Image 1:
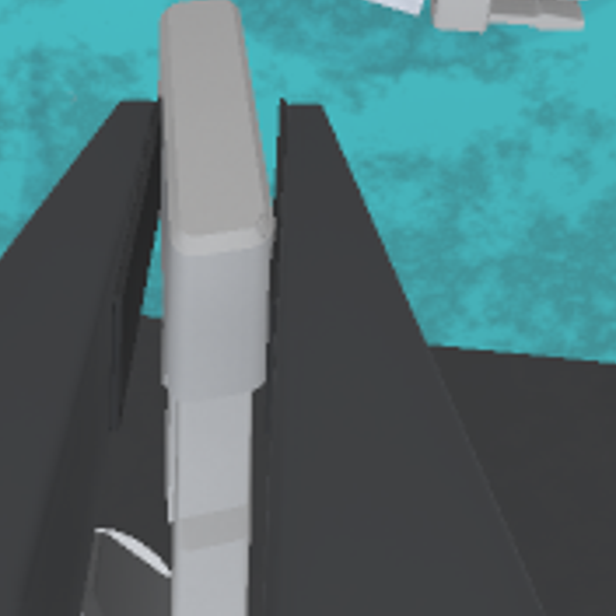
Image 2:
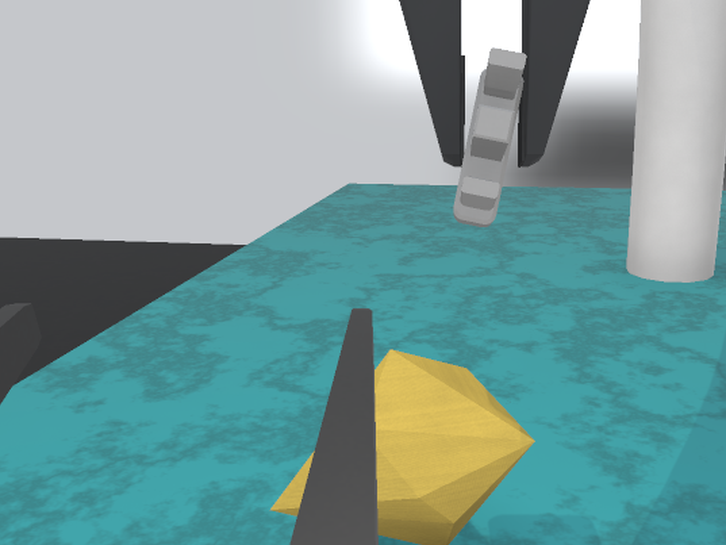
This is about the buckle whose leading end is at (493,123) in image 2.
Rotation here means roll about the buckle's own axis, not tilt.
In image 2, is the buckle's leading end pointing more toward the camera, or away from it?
toward

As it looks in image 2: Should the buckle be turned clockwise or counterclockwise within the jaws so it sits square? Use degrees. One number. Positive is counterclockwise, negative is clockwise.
11

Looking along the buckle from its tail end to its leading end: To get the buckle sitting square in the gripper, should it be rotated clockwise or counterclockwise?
clockwise

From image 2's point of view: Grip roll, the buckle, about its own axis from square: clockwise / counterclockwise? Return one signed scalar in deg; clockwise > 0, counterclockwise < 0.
11
